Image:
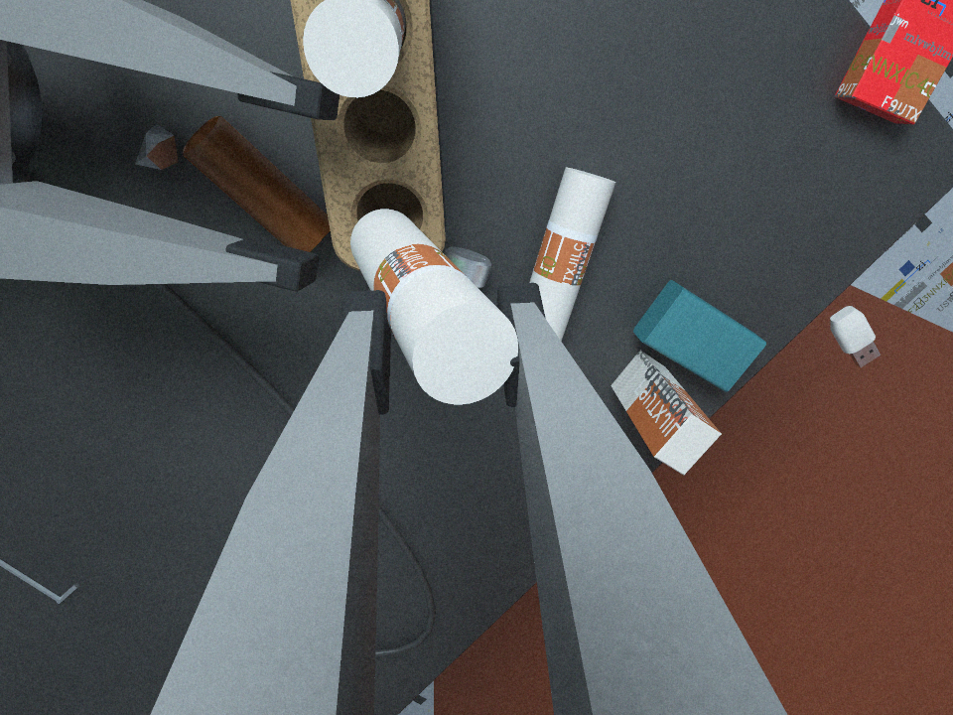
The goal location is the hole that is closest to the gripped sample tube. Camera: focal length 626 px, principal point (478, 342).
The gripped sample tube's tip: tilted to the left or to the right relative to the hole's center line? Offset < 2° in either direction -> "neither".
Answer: left
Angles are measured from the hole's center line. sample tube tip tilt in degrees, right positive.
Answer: -12
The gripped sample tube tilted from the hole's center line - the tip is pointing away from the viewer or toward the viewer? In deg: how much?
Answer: away, 11°
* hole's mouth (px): (389, 217)
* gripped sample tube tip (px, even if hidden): (384, 242)
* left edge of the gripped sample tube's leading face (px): (353, 239)
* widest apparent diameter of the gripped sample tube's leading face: 61 px
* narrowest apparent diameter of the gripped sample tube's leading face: 59 px
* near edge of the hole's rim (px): (394, 185)
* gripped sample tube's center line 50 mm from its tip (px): (416, 286)
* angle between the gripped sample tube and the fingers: 26°
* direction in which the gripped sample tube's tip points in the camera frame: [-0.31, -0.39, 0.87]
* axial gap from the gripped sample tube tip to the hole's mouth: 22.9 mm
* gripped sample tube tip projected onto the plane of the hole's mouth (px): (387, 218)
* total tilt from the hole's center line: 16°
